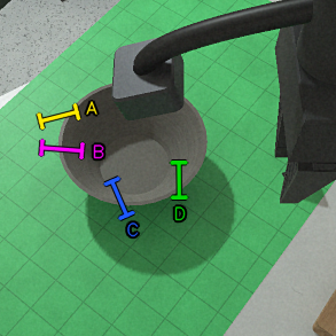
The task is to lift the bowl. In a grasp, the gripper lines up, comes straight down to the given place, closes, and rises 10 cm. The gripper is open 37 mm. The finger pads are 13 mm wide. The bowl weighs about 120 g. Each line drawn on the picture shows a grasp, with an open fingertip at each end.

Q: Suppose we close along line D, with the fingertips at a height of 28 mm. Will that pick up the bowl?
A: No.
